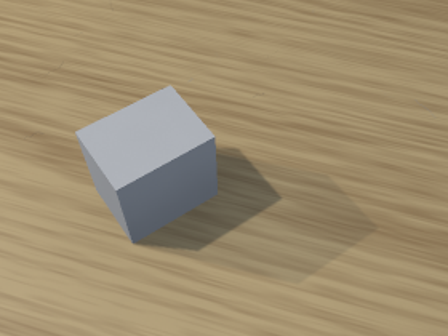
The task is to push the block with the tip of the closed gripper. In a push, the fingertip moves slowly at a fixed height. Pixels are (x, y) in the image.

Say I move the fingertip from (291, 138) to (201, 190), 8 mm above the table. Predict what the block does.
It slides, and turns clockwise by about 35° (seen from above).

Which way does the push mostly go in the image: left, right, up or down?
left
